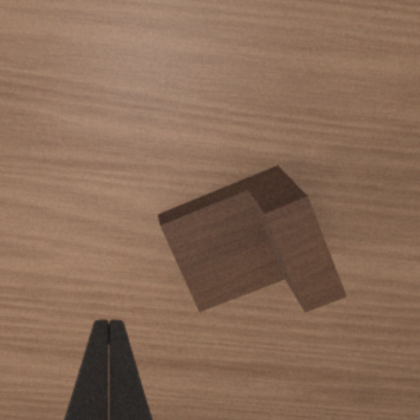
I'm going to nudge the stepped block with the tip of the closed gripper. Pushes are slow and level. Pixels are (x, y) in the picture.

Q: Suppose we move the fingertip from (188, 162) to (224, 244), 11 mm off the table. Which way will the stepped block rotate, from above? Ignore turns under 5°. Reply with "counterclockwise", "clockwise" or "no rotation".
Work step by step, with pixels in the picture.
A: In the picture, it goes mostly down.
The center of mass is at (259, 239). Projected to the push's height, it's at (256, 234).
The push's line passes left of the center of mass.
Pushing down, left of the center of mass, turns it counterclockwise.
Answer: counterclockwise
